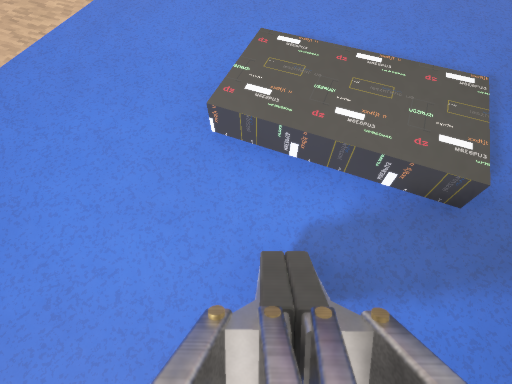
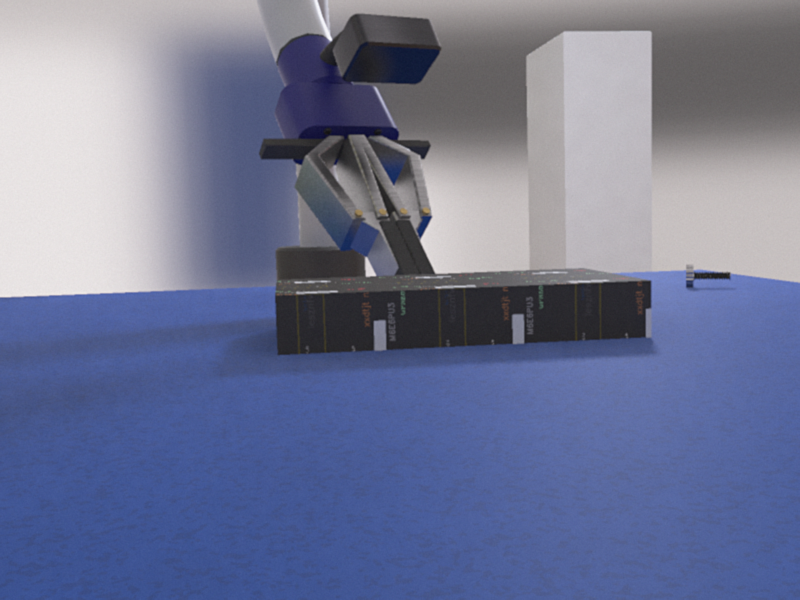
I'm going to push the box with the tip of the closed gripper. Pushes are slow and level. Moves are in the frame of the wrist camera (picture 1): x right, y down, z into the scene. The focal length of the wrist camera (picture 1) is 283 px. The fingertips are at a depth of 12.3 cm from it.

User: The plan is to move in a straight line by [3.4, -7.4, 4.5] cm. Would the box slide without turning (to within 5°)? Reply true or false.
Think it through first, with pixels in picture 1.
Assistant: The push goes from [283, 279] to [334, 130].
In picture 1, it goes mostly up.
The center of mass is at [346, 104].
The push's line passes through the center of mass.
Pushing up, through the center of mass, slides it with almost no turn.
Answer: true

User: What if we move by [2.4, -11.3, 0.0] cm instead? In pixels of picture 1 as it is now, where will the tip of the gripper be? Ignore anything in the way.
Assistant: [339, 17]
